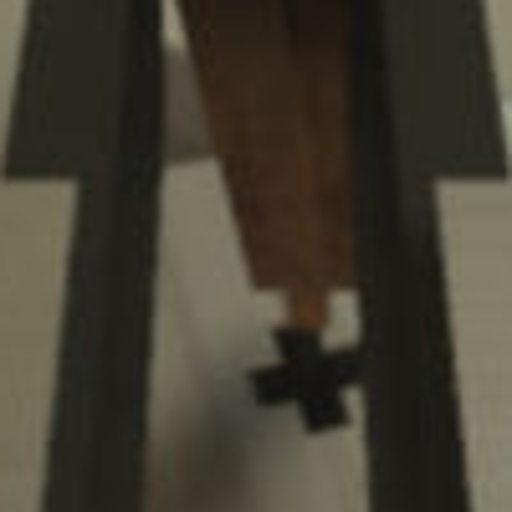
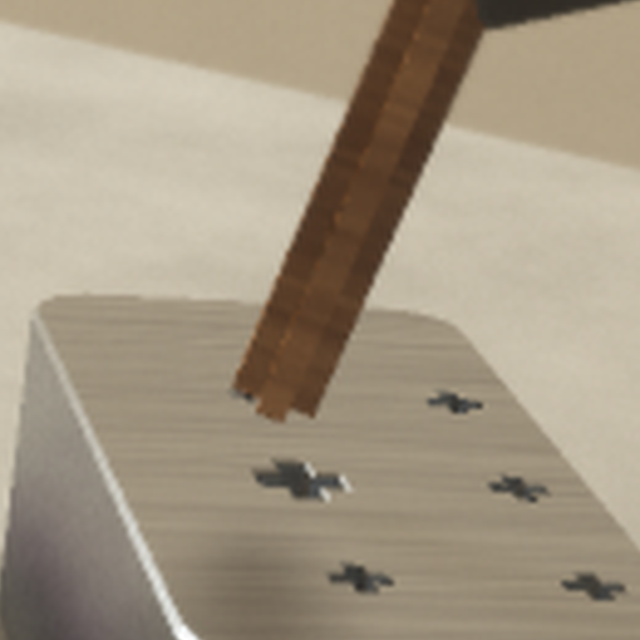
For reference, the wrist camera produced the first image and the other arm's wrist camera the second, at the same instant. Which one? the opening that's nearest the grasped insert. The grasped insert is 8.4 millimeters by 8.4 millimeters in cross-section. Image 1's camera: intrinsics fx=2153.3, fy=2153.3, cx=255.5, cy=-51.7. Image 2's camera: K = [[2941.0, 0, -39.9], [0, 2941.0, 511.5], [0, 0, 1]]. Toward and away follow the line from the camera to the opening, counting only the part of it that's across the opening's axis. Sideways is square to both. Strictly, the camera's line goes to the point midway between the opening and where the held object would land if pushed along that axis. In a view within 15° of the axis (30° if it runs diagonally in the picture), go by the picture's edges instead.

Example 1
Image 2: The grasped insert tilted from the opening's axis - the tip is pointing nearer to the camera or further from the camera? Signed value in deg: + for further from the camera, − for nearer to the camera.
+13

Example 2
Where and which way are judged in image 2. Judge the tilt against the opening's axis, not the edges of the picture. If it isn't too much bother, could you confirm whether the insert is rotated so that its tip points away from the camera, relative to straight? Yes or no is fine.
Yes

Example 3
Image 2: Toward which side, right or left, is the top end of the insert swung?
right

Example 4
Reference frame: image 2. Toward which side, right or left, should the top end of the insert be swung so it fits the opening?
left

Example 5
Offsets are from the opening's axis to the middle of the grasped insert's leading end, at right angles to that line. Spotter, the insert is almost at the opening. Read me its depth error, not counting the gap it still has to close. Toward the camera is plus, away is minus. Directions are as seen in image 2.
+1.3 mm

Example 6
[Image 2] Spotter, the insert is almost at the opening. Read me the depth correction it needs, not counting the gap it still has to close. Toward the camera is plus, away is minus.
-1.3 mm

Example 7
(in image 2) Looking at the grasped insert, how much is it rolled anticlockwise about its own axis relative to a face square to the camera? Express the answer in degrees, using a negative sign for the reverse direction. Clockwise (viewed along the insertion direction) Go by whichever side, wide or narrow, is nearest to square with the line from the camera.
+5

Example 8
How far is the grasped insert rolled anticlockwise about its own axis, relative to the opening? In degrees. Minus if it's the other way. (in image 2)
-18
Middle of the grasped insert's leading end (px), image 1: x=310, y=273
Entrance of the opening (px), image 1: x=309, y=373
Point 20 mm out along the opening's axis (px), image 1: x=360, y=248
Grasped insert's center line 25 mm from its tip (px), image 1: x=293, y=169
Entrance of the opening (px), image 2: x=300, y=479
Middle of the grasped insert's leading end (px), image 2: x=274, y=397
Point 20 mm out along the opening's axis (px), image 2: x=331, y=288
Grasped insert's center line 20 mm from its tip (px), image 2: x=346, y=229
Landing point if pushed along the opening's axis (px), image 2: x=261, y=478
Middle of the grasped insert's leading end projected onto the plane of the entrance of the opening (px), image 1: x=291, y=325

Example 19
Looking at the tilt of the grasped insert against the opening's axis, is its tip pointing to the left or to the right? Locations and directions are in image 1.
Right

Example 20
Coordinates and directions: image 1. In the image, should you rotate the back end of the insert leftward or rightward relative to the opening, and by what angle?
Rightward, 7°
